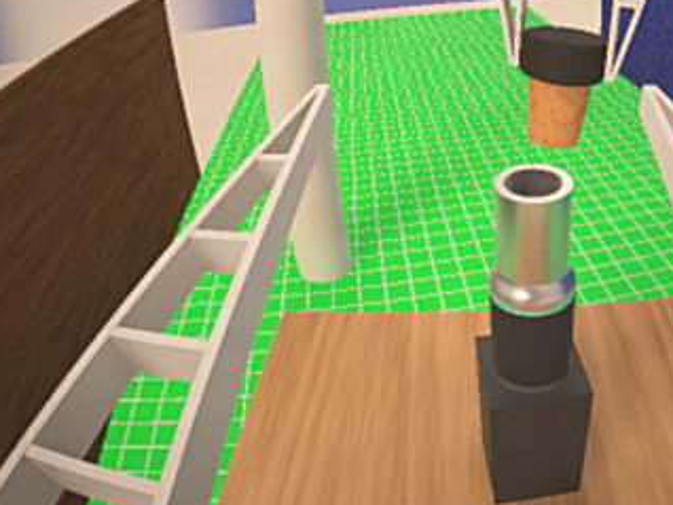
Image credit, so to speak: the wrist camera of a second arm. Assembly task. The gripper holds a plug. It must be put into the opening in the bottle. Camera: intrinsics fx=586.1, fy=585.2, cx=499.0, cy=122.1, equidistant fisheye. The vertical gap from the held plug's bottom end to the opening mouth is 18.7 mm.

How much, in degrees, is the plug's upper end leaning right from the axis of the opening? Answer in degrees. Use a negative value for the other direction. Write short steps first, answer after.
Tip at (552, 138)
30 mm back along its center line: (564, 54)
If it were straight, that would be at (554, 55)
The difference has a component of 10.4 px right
At about 3.03 px/mm, that's 10.4 / 3.03 = 3.4 mm
Its upper end leans asin(3.4 / 30) = 7° that way, so its tip points left
=> +7

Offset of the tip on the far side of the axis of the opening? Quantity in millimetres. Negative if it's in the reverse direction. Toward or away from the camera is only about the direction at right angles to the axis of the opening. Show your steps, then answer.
Tip at (552, 138), opening at (533, 182)
Gap along the axis ≈ 18.7 mm
Pushed straight in, it lands at (552, 184)
Its miss has a component of 2.2 px towards the camera
Scale that way ≈ 1.36 px/mm
Offset = 2.2 / 1.36 = 1.6 mm
=> -1.6

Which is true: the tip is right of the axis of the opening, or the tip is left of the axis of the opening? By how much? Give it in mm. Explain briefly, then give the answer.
Tip at (552, 138), opening at (533, 182)
Gap along the axis ≈ 18.7 mm
Pushed straight in, it lands at (552, 184)
Its miss has a component of 18.4 px right
Scale that way ≈ 2.76 px/mm
Offset = 18.4 / 2.76 = 6.7 mm
=> 6.7 mm right

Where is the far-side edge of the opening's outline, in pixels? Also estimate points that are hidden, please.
(534, 168)

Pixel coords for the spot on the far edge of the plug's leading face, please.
(552, 128)

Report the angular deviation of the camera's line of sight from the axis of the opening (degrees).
61

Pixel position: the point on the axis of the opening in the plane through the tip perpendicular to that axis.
(533, 136)
